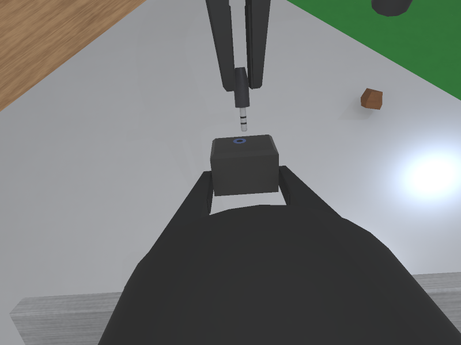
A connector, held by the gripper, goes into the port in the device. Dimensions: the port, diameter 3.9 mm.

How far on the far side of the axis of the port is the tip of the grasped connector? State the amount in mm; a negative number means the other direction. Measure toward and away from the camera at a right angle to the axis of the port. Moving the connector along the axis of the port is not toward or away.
-2.2
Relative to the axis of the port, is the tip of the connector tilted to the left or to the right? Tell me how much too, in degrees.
1 degree right
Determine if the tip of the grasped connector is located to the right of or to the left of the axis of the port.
Right
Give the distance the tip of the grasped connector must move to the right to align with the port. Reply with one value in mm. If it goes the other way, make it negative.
-3.1
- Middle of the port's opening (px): (239, 140)
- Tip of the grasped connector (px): (244, 131)
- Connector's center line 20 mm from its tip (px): (241, 95)
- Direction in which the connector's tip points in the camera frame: [0.09, 0.93, 0.35]
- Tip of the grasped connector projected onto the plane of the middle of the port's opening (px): (244, 142)
